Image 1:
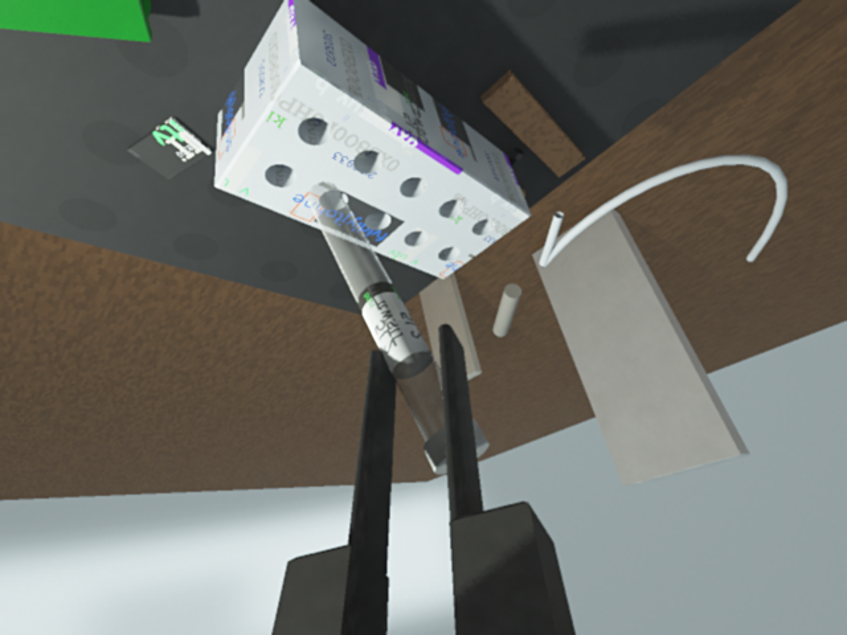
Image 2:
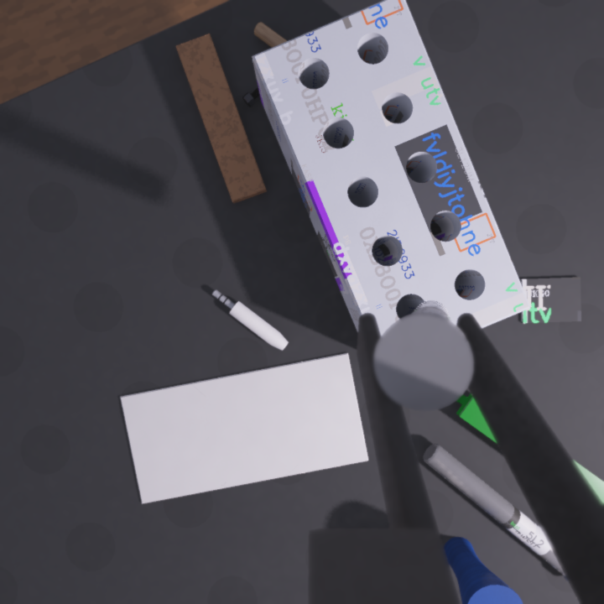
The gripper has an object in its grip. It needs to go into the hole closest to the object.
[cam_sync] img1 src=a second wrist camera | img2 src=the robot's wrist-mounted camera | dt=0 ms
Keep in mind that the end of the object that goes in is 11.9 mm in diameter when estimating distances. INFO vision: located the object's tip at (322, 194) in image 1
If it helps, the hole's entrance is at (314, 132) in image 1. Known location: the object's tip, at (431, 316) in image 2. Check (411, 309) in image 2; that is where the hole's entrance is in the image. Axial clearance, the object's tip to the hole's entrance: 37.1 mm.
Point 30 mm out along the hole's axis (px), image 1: (320, 184)
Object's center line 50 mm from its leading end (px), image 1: (372, 288)
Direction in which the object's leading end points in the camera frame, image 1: [-0.42, -0.72, 0.55]
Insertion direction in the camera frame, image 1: [-0.18, -0.85, 0.49]
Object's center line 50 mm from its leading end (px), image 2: (429, 328)
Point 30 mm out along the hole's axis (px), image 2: (429, 312)
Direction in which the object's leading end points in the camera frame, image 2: [0.27, -0.04, 0.96]
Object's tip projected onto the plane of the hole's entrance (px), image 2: (408, 311)
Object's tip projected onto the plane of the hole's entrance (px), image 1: (315, 128)

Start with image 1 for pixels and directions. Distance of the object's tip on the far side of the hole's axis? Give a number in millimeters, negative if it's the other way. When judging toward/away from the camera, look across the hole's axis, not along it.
-1.5

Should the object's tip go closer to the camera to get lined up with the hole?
No

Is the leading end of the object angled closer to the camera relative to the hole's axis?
No

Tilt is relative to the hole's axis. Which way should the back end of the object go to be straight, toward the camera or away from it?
Away from the camera, by 8.6°.

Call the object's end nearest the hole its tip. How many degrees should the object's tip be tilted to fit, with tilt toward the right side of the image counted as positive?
13.4°

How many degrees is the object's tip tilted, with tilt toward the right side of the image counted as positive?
-13.4°

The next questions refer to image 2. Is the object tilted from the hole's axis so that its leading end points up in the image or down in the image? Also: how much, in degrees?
Up, 0.6°
